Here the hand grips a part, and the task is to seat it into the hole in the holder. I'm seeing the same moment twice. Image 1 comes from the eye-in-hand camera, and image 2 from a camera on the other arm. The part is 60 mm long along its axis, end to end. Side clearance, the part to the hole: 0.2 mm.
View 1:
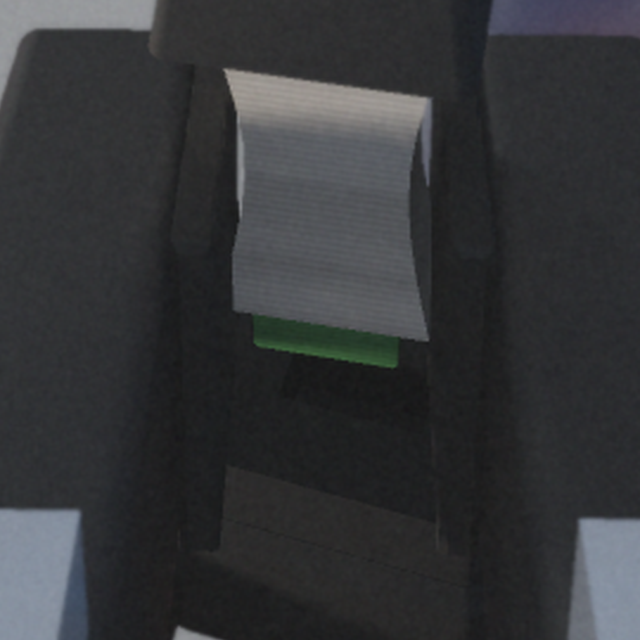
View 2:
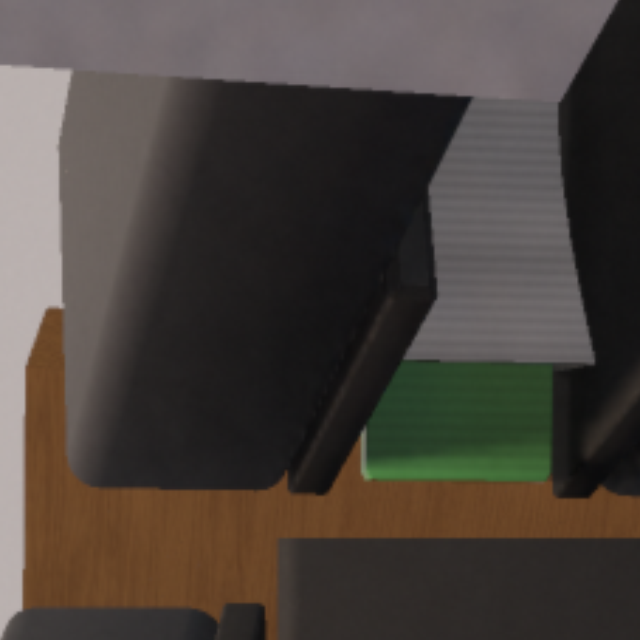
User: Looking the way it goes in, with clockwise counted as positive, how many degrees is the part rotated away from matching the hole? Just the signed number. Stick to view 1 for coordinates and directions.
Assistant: -7
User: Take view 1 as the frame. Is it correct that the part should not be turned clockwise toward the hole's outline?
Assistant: No
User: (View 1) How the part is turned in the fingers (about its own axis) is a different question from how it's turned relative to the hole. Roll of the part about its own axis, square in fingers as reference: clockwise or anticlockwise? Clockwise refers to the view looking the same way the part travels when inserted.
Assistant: clockwise
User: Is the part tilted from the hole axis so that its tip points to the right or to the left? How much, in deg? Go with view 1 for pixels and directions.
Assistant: 0 deg
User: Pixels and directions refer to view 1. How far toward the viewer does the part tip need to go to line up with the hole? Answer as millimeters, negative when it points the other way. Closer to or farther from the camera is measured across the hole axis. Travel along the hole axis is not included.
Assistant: 2.2
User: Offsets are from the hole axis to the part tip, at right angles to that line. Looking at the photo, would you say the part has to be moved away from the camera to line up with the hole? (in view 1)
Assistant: No
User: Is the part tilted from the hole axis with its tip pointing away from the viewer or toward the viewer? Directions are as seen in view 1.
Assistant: away
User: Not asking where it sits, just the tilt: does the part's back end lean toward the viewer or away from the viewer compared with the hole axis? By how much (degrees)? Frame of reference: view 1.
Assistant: toward, 2 deg
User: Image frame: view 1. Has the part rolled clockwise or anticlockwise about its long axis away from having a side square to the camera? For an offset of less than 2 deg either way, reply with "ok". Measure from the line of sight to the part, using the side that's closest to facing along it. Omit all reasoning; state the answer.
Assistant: clockwise
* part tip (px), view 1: [331, 328]
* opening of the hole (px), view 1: [359, 384]
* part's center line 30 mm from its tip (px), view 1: [335, 31]
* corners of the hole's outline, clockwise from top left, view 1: [300, 335], [441, 372], [421, 434], [277, 395]
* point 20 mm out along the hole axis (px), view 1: [365, 198]
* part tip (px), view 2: [454, 481]
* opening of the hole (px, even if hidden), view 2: [501, 542]
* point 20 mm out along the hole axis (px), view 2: [501, 159]
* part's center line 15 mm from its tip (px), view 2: [457, 195]
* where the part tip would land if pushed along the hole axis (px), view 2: [454, 543]
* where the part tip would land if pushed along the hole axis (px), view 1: [331, 356]
